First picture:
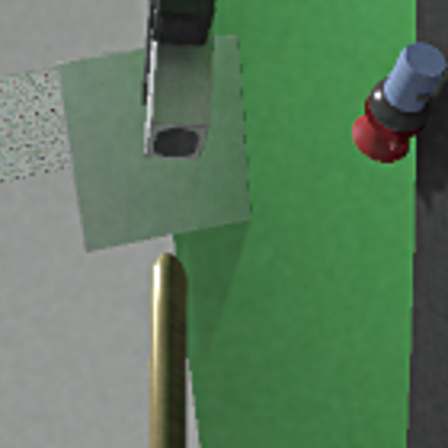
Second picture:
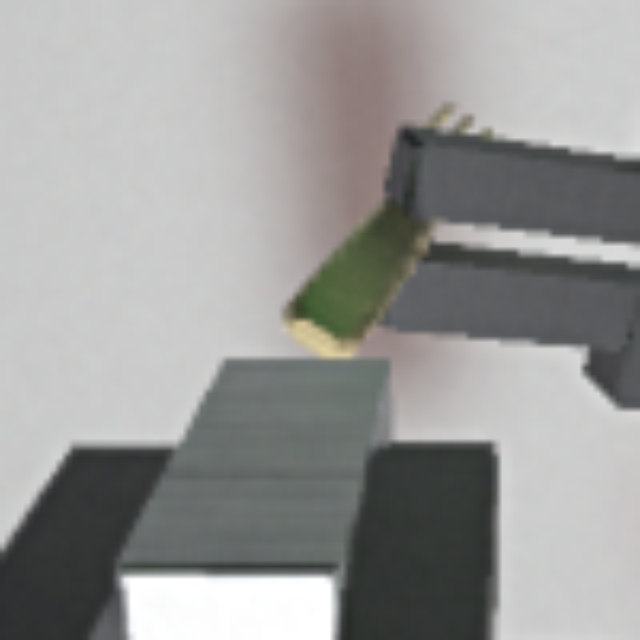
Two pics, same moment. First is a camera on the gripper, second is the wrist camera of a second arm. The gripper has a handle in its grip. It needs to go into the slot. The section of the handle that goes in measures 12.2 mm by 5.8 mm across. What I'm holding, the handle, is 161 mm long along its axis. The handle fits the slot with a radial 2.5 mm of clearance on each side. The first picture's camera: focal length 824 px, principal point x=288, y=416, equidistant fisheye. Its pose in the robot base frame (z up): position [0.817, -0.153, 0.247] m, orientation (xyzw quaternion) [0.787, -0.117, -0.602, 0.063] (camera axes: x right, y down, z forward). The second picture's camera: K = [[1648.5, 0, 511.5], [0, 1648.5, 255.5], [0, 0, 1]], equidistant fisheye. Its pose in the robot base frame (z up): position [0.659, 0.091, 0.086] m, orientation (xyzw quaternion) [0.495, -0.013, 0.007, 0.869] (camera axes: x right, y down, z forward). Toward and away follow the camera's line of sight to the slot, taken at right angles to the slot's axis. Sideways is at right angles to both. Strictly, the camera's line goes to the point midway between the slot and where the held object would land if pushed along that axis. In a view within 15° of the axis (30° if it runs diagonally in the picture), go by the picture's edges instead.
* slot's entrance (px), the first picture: x=176, y=143
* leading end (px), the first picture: x=170, y=259
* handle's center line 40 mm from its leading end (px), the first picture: x=168, y=422
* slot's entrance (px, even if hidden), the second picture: x=310, y=412
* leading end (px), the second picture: x=313, y=338
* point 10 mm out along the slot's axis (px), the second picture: x=319, y=385
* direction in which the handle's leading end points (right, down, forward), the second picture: [-0.13, 0.26, -0.96]
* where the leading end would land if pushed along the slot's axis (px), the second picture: x=284, y=412
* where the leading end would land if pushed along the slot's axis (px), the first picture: x=174, y=148
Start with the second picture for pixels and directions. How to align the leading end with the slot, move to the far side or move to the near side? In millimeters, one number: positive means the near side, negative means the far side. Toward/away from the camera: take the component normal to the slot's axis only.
1.2
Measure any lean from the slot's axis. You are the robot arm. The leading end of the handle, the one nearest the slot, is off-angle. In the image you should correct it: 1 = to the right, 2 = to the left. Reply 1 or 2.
1
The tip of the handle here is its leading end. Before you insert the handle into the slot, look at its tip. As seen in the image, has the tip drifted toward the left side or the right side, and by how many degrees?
The left side, 6 degrees
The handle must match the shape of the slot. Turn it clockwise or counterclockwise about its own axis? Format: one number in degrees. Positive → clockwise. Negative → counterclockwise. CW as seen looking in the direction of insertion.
33
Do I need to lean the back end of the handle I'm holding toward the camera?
No.
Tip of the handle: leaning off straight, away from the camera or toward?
Away
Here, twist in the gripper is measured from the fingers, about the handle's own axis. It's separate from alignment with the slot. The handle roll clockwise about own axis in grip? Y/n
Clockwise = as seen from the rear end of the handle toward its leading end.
no
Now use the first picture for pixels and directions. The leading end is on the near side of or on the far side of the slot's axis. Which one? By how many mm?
far side, 3.2 mm
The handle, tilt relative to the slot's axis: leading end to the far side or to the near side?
far side
